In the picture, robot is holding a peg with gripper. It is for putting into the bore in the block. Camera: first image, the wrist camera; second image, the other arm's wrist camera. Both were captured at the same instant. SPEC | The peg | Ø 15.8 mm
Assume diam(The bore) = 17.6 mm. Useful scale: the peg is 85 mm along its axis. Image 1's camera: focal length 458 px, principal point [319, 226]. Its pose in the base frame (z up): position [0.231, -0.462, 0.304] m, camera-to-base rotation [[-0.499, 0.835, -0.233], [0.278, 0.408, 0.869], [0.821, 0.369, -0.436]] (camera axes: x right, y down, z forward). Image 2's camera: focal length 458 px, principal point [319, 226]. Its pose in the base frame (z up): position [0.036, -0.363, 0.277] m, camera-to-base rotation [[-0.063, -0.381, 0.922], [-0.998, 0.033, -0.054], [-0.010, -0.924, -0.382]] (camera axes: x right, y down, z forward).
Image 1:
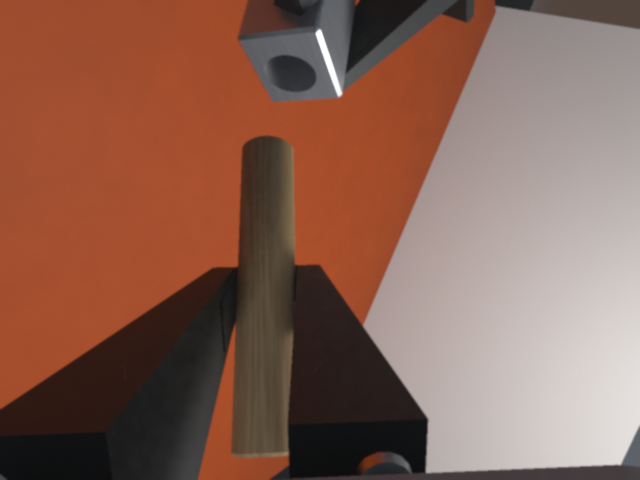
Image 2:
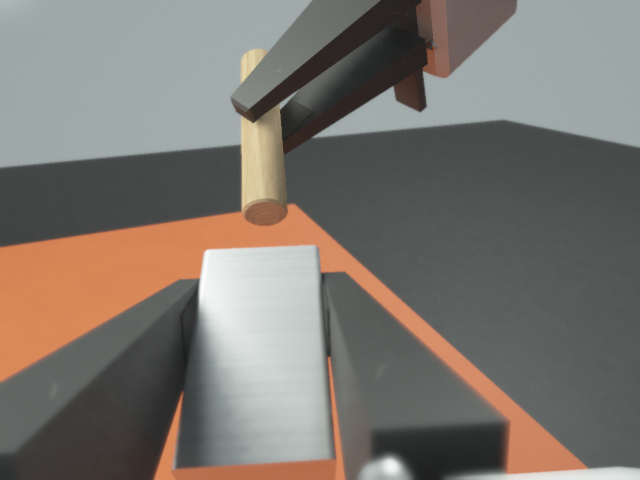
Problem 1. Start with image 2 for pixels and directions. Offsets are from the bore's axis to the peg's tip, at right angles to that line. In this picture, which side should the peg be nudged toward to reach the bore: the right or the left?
It should be nudged toward the left.
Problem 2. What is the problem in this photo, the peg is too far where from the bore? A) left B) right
B
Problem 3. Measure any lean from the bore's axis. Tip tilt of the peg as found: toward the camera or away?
As found, the tip is tilted 9° away from the camera.
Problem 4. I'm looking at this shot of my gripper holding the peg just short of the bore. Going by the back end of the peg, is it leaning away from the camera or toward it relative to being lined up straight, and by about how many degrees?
Toward the camera, 9°
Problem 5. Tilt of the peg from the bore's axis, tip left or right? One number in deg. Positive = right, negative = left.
3
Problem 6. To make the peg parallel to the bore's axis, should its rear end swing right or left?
right
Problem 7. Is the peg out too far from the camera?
Yes
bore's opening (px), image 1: [290, 74]
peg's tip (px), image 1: [267, 148]
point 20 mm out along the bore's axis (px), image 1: [280, 123]
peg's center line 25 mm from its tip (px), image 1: [267, 222]
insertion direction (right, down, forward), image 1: [0.14, -0.91, 0.38]
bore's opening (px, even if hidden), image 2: [260, 277]
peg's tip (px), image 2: [265, 214]
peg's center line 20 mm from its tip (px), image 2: [263, 171]
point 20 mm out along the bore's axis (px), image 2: [262, 230]
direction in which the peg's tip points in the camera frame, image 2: [0.10, 0.82, -0.57]
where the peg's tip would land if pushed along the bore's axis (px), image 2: [263, 282]
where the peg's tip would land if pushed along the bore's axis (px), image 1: [284, 73]
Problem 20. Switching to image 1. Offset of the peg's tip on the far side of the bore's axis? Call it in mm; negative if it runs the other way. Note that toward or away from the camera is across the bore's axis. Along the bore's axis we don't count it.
0.5
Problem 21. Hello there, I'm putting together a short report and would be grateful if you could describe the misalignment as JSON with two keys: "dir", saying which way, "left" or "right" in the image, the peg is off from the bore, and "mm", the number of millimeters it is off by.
{"dir": "left", "mm": 2.2}
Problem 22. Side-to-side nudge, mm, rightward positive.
2.2 mm
